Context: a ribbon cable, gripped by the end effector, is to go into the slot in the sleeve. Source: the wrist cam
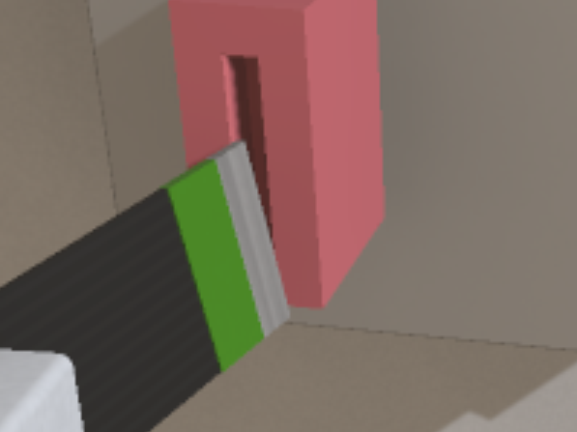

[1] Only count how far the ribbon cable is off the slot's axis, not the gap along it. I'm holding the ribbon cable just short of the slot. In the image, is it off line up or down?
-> down

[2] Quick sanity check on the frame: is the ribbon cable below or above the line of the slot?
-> Below

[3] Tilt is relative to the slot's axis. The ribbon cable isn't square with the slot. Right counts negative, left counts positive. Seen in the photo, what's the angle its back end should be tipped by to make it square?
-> -13.7°

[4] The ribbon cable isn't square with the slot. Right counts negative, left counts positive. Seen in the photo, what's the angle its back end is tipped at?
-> 13.7°

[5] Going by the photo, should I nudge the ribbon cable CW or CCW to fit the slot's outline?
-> Nudge it 10.1° CW.

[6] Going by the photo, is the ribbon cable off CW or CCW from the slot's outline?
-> It's off 10.1° CCW.

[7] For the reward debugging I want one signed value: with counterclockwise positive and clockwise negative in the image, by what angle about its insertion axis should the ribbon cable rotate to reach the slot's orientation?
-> -10.1°

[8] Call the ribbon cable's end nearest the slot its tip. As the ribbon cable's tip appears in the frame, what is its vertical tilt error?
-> Tip tilted up

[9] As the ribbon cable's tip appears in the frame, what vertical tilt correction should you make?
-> Tip tilted down
